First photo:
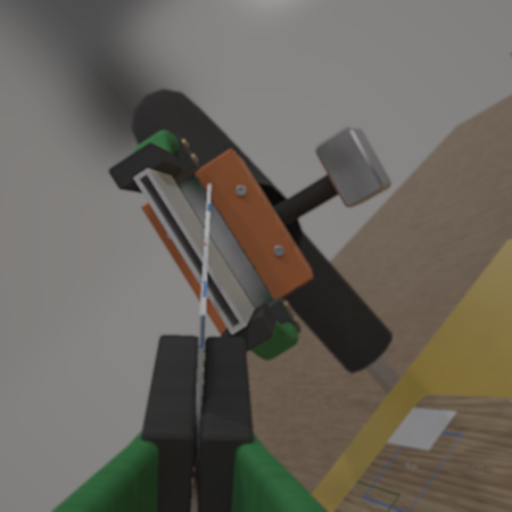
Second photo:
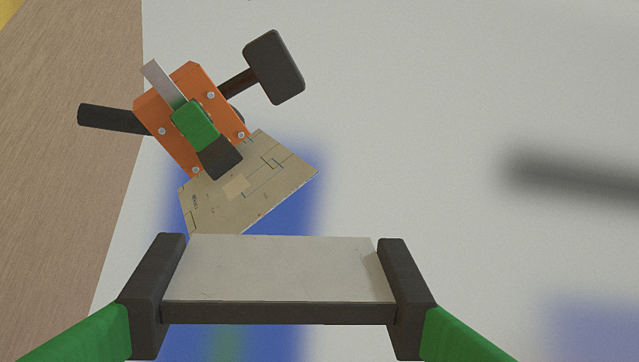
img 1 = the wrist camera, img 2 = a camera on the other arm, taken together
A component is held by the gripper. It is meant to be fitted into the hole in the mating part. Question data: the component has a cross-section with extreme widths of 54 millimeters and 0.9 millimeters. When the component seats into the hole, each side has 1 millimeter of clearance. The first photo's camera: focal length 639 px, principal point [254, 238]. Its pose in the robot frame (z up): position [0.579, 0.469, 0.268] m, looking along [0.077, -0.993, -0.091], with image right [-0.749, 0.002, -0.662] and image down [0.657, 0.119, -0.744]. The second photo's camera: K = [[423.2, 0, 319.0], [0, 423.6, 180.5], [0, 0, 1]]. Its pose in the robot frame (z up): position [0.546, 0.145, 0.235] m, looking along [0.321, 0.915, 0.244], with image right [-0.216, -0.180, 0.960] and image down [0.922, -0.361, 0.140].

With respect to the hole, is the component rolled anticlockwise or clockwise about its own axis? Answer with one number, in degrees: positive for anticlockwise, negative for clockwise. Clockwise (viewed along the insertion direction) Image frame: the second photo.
-36
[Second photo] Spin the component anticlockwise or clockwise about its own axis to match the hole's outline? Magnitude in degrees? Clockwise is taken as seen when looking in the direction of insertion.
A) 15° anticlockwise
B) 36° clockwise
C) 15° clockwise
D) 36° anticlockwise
D
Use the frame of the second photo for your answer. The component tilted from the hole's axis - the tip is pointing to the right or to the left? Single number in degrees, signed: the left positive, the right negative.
-18
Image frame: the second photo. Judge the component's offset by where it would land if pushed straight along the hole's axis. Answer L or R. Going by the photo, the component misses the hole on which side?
L
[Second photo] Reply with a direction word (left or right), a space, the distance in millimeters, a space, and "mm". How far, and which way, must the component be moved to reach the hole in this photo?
right 8 mm
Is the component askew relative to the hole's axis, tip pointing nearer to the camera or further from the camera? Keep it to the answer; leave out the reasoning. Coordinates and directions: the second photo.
nearer
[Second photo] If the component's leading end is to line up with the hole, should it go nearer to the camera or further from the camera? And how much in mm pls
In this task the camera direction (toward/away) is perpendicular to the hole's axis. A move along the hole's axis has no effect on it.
further, 3 mm
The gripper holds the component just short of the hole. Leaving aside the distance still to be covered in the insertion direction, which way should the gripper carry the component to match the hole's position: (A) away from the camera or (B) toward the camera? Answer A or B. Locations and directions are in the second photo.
A
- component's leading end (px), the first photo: [205, 272]
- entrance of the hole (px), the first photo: [189, 251]
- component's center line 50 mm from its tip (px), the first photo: [201, 355]
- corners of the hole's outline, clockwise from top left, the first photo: [139, 179], [146, 174], [240, 323], [233, 328]
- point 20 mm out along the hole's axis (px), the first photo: [177, 255]
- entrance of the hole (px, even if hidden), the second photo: [282, 243]
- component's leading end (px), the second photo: [259, 218]
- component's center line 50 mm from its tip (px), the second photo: [232, 178]
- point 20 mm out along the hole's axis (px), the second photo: [283, 217]
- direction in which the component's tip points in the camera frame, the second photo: [0.38, 0.29, -0.88]
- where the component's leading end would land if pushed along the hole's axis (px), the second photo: [257, 234]
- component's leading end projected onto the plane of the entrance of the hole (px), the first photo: [211, 268]
